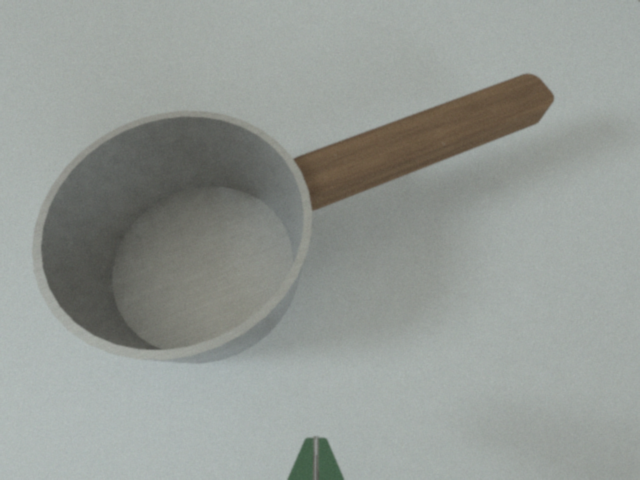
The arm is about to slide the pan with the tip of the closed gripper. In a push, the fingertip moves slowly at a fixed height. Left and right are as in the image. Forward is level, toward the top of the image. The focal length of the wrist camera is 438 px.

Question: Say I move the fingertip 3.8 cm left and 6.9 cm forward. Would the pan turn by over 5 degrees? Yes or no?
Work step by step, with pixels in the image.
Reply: The push goes from [316, 444] to [225, 262].
In the image, it goes mostly up.
The center of mass is at [216, 241]. Projected to the push's height, it's at [204, 217].
The push's line passes through the center of mass.
Pushing up, through the center of mass, slides it with almost no turn.
Answer: No

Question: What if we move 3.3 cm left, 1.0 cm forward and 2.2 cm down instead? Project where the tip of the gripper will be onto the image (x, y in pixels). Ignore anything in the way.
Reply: [235, 417]

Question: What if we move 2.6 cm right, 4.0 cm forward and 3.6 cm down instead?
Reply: [372, 348]

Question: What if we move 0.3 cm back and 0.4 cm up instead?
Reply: [315, 454]

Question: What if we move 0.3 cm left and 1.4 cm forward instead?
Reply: [309, 401]

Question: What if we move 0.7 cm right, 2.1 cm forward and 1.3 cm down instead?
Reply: [334, 385]

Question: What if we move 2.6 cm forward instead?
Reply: [316, 367]

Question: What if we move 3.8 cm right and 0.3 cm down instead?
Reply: [421, 444]
